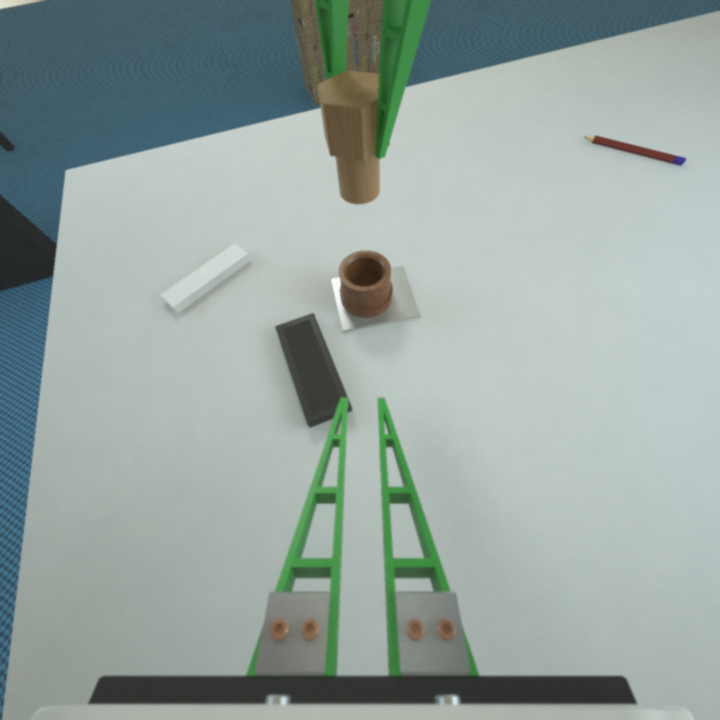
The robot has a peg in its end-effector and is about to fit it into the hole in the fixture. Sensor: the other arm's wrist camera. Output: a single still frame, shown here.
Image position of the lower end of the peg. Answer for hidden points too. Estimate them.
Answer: (359, 190)
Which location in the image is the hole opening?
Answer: (364, 269)
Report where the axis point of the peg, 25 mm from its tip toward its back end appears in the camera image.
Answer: (357, 147)
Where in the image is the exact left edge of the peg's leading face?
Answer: (339, 192)
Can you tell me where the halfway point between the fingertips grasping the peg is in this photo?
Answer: (358, 142)
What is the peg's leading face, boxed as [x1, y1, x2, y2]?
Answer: [339, 177, 379, 204]
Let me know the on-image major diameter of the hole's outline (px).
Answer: 38 px
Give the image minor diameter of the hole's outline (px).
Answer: 29 px
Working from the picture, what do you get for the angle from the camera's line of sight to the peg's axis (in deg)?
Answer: 54°
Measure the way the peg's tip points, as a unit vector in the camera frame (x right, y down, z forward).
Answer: [0.05, 0.47, 0.88]
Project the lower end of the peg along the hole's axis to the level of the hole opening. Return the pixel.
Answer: (364, 269)
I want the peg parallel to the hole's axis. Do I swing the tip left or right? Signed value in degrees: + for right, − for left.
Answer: 0
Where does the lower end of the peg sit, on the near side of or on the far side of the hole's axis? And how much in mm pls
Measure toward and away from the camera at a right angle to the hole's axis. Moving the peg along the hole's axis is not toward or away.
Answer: 0.0 mm
